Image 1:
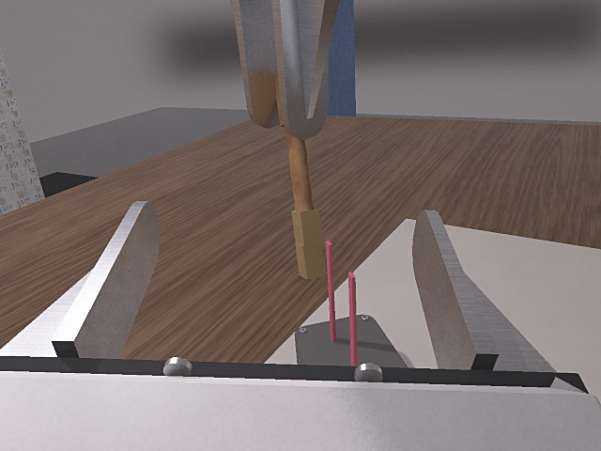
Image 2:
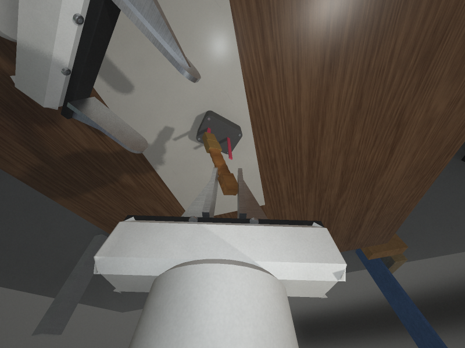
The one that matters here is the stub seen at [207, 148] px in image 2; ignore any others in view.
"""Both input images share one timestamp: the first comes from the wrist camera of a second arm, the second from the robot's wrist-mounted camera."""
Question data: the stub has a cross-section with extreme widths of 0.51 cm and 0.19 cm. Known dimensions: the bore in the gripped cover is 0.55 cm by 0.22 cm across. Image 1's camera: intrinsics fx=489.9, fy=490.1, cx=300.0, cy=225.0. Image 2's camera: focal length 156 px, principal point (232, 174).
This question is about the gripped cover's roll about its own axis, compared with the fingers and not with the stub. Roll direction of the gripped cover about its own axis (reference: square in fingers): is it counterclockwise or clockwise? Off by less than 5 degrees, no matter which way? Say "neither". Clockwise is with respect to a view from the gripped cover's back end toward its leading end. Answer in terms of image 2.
Clockwise

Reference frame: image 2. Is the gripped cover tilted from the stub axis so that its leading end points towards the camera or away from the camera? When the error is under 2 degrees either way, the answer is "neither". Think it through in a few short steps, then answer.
Leading end at (208, 136)
50 mm back along its center line: (221, 166)
If it were straight, that would be at (205, 161)
The difference has a component of 5.4 px away from the camera
At about 0.88 px/mm, that's 5.4 / 0.88 = 6.1 mm
Its back end leans asin(6.1 / 50) = 7° that way, so its leading end points towards the camera
Final answer: Towards

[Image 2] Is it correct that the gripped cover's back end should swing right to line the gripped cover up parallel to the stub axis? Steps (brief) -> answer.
Leading end at (208, 136)
50 mm back along its center line: (221, 166)
If it were straight, that would be at (205, 161)
The difference has a component of 16.6 px right
At about 1.09 px/mm, that's 16.6 / 1.09 = 15.2 mm
Its back end leans asin(15.2 / 50) = 18° that way, so its leading end points left
Final answer: No

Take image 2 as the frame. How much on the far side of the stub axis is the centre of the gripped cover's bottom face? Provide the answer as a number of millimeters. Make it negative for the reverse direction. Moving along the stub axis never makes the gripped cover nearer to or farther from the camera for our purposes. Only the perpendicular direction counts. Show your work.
Image 2: leading end at (208, 136), stub at (207, 148)
Image 1: leading end at (313, 275), stub at (351, 274)
Let g be the gap along the axis, d the offset away from image 2's camera, and s the offset to the right in image 2
s ≈ -0.5 mm
In image 2 it looks -13.8 mm out along the axis: 0.51 g + 0.86 d = -13.8
In image 1 it looks -0.1 mm out along the axis: 0.87 g + 0.31 d + 0.39 s = -0.1
Solving: g = 7.4 mm, d = -20.4 mm
Final answer: -20.4
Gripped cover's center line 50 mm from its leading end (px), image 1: (297, 153)
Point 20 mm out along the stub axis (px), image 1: (350, 233)
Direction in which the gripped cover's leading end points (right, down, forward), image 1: [0.13, 0.99, 0.08]
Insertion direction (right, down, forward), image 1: [0.07, 0.91, 0.40]
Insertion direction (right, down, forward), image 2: [-0.07, -0.64, 0.76]
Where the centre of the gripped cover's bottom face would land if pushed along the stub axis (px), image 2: (208, 133)
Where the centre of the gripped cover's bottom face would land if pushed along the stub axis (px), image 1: (314, 291)
